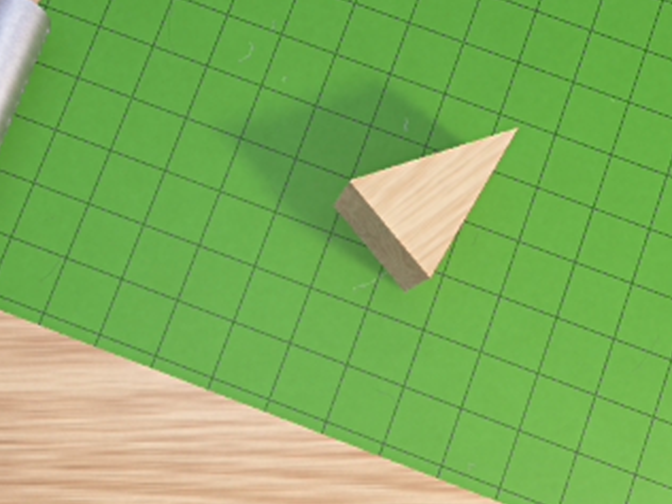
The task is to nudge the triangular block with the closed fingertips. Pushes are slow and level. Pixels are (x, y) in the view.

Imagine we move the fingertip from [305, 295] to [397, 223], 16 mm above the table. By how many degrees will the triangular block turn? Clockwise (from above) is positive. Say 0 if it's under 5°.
0
